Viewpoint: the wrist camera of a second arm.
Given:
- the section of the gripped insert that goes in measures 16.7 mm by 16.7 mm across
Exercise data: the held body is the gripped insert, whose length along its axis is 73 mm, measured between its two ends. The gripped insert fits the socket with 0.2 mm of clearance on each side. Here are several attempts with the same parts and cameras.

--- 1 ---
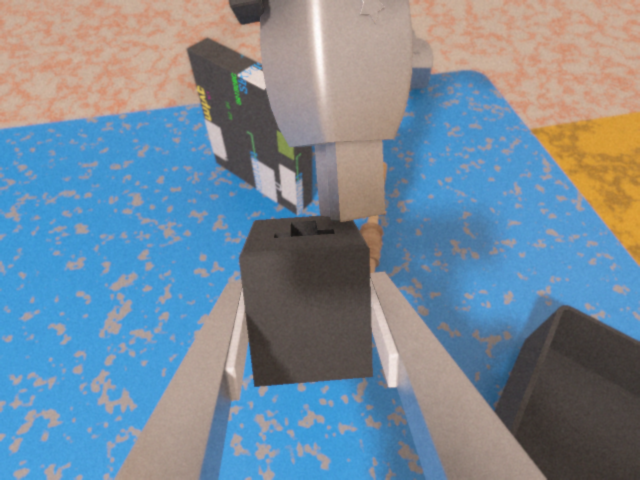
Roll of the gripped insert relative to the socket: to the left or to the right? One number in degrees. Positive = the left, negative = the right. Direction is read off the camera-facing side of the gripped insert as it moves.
-32

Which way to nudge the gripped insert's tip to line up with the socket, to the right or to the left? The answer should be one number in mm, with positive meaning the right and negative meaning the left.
-13

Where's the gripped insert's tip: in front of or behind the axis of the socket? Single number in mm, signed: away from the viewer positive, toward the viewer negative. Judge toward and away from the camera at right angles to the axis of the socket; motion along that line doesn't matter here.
+1

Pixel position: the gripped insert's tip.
[345, 216]

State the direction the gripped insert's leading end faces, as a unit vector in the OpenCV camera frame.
[0.07, 0.98, 0.20]

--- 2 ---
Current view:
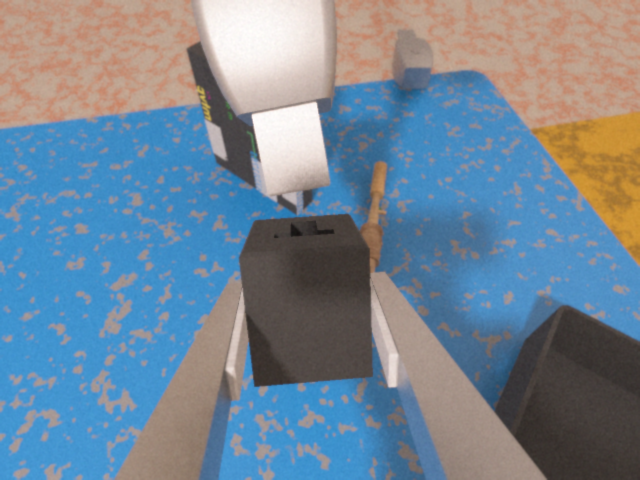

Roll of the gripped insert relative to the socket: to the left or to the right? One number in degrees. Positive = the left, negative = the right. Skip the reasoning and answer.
+4

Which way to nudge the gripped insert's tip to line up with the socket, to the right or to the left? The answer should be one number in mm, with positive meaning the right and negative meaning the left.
0

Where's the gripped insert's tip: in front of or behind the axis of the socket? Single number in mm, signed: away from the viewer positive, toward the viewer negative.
-5

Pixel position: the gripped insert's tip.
[301, 190]

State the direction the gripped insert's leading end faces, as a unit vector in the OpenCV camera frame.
[0.18, 0.98, 0.13]

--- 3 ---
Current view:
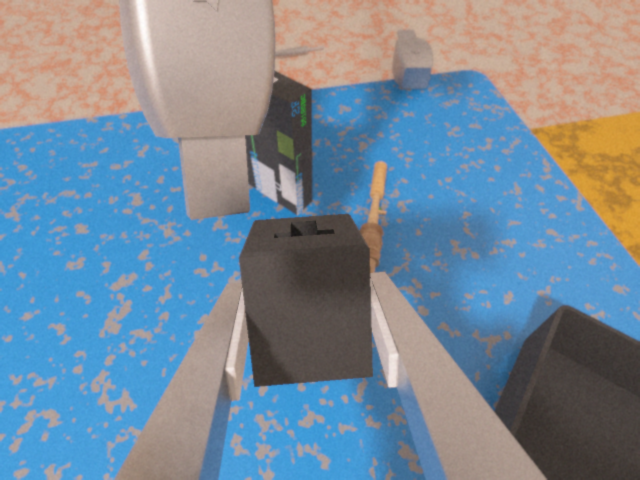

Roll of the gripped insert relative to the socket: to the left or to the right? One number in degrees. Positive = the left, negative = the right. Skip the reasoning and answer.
-25

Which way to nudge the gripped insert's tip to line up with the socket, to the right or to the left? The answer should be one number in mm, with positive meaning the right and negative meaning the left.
+26

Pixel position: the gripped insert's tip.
[213, 211]

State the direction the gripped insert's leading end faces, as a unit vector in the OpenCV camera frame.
[0.02, 0.96, 0.28]

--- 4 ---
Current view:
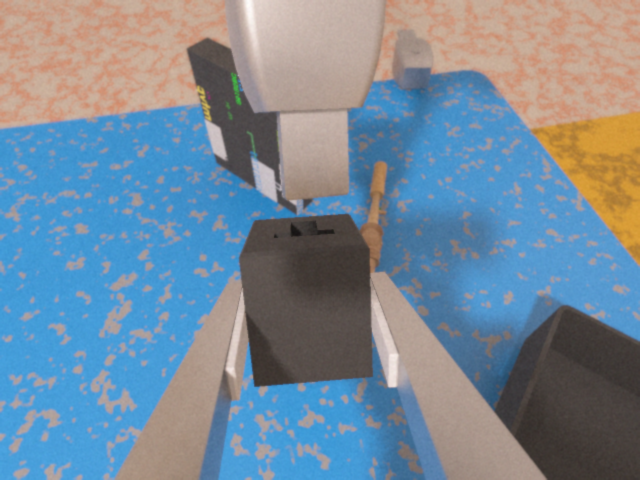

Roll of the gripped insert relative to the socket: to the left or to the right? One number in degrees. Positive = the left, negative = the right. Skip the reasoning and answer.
-12

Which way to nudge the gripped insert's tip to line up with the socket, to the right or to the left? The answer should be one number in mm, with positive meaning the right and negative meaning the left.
-2

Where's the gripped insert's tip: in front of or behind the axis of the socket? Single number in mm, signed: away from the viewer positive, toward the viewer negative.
-8

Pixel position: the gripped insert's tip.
[310, 192]

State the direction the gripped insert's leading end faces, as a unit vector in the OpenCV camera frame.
[0.04, 0.96, 0.29]

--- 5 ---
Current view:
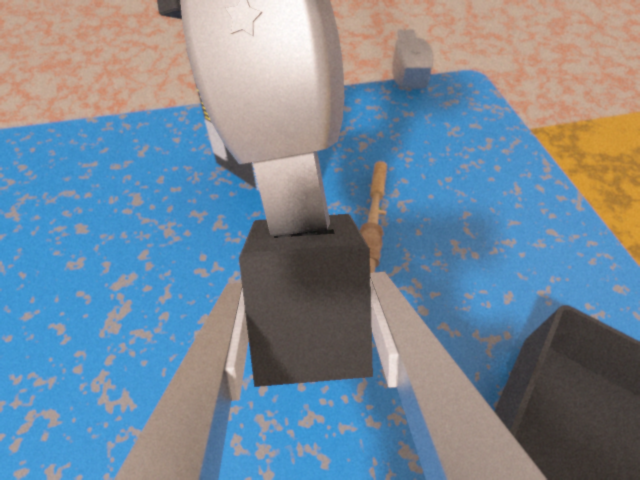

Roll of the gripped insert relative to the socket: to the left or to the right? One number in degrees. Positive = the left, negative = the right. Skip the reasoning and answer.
+15

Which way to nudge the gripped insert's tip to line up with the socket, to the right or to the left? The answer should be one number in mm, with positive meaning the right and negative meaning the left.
-1

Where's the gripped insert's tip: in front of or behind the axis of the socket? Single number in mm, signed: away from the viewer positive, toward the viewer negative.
-2

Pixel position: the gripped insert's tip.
[305, 224]

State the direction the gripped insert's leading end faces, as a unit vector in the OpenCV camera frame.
[0.19, 0.94, 0.29]

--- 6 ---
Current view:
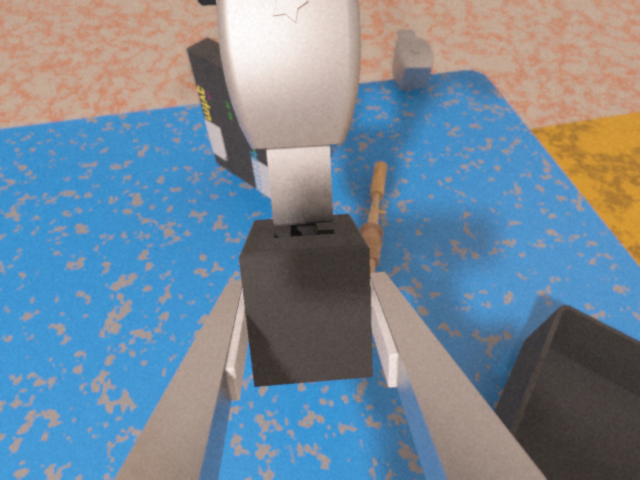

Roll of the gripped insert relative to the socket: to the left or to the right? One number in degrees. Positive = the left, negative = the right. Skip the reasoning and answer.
0

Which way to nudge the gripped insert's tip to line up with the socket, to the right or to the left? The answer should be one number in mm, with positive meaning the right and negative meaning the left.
0

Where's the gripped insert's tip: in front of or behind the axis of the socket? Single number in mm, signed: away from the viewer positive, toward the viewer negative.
0

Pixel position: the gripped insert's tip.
[303, 217]

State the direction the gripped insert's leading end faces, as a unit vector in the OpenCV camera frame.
[0.06, 0.96, 0.28]

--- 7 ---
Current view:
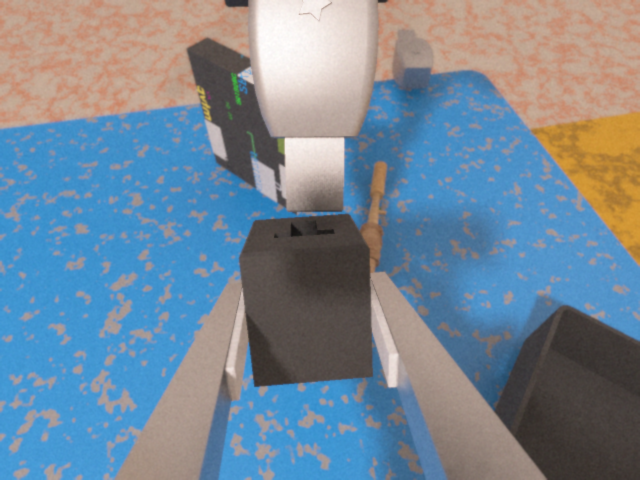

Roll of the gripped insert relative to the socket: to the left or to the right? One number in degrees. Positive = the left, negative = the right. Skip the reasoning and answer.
+2

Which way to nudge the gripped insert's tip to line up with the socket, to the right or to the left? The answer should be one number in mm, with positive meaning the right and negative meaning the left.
-4

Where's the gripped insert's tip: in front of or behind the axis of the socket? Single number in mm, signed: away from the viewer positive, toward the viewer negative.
+7

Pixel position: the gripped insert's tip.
[315, 208]

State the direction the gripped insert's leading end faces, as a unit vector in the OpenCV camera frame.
[0.01, 0.98, 0.21]

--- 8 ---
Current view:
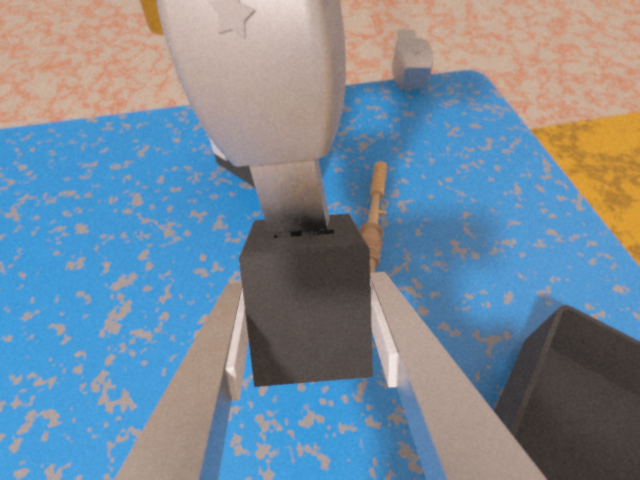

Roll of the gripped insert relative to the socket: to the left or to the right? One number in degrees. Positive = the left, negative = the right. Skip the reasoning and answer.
+15

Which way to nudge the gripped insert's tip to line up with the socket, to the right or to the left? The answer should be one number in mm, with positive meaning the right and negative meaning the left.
0

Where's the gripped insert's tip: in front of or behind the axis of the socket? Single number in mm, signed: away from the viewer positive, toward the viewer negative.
-4

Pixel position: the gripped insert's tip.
[303, 216]

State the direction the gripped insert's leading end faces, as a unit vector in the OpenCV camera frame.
[0.18, 0.83, 0.54]
